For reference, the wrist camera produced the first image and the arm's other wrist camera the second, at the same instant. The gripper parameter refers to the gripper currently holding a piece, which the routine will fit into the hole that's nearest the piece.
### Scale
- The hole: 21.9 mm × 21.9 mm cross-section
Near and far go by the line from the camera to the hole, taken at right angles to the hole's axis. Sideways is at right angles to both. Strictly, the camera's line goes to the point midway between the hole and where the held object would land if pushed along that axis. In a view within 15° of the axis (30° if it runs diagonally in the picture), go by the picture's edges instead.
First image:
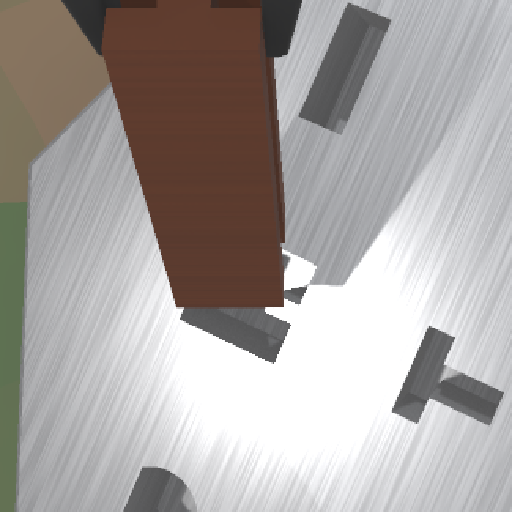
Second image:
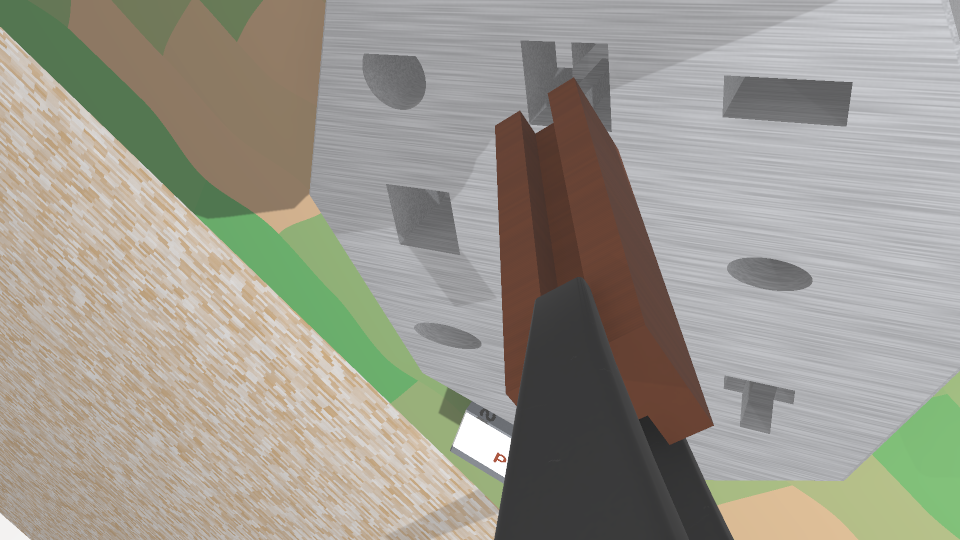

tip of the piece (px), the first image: (232, 259)
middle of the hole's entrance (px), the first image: (247, 292)
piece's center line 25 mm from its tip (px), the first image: (221, 197)
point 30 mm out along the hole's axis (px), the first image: (206, 301)
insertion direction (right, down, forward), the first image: [0.18, 0.07, 0.98]
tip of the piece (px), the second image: (557, 137)
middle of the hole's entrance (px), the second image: (566, 86)
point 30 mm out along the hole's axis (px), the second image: (513, 142)
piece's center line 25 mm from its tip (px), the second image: (568, 192)
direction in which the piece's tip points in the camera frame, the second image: [0.00, -0.55, 0.84]
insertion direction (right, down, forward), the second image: [0.45, -0.56, 0.70]
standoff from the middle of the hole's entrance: 25.7 mm
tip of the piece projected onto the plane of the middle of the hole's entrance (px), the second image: (598, 89)
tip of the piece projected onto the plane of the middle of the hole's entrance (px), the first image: (264, 255)
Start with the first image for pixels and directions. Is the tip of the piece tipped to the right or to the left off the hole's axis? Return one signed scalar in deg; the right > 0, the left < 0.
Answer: -9
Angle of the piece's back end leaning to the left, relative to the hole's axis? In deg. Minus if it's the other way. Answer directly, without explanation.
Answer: -9
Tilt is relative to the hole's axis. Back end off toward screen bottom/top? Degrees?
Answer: Toward screen top, 26°
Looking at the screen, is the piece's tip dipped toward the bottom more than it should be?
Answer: Yes
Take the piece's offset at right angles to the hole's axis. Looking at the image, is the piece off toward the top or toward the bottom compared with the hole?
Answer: It's off toward the top of the image.
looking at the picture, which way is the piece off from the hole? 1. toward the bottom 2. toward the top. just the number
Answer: 2
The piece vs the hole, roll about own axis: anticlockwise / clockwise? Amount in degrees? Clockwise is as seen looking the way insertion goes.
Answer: anticlockwise, 26°
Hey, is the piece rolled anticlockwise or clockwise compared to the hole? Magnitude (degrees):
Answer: anticlockwise, 26°
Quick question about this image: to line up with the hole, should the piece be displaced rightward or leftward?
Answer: It should be displaced leftward.
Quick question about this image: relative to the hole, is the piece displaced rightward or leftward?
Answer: It's displaced rightward.
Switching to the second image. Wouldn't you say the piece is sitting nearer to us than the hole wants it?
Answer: Yes
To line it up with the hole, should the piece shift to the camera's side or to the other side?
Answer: the other side
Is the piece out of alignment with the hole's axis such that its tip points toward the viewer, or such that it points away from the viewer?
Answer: away
